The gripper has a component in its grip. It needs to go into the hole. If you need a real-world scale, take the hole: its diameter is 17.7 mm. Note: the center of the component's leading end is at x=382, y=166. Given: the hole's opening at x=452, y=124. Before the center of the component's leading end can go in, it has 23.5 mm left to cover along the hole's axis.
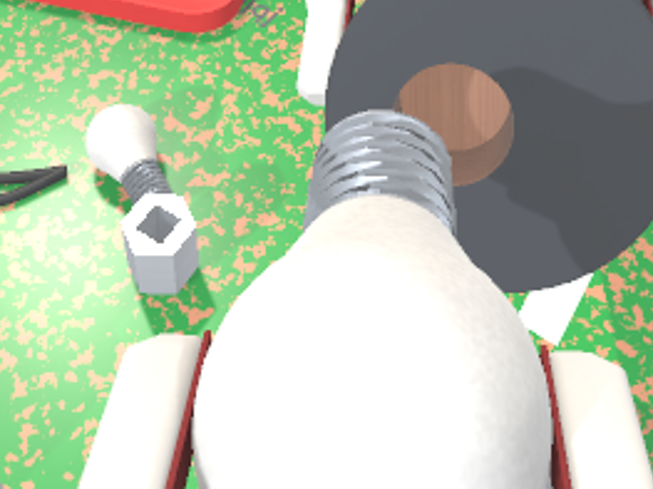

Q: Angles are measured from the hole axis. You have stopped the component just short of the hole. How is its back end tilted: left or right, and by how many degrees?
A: Right, 7°
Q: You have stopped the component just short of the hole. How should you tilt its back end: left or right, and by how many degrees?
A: Left, 7°
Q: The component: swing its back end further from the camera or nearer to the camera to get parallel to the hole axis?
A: nearer
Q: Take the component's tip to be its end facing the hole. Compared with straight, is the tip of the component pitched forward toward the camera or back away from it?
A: The tip is pitched forward toward the camera.
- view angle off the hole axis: 16°
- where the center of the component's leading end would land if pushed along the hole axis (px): x=398, y=114
